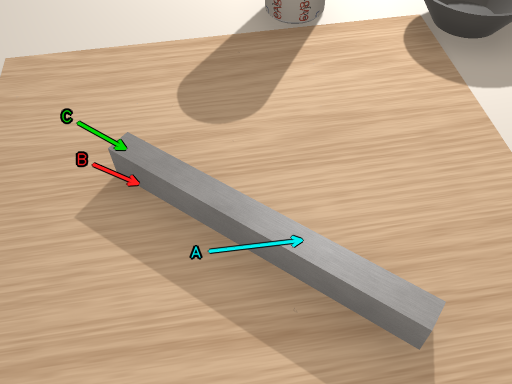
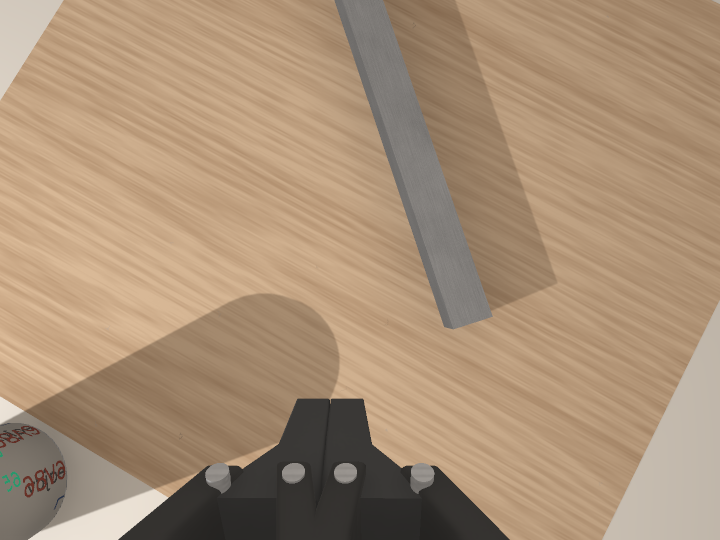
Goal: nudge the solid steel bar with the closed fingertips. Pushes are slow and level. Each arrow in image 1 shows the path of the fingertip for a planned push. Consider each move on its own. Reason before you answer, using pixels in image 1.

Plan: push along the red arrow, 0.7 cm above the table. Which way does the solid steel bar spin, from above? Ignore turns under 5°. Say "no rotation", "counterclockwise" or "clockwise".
Center of mass: (255, 227)
Path: (93, 164) to (137, 183)
Looking along the push, its line passes 0.1 cm right of the center of mass.
That leaves almost no lever to turn it.
Answer: no rotation

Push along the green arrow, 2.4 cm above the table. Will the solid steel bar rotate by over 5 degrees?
Center of mass: (255, 227)
Path: (78, 123) to (124, 148)
The line of the push goes through the center of mass.
That leaves almost no lever to turn it.
Answer: No
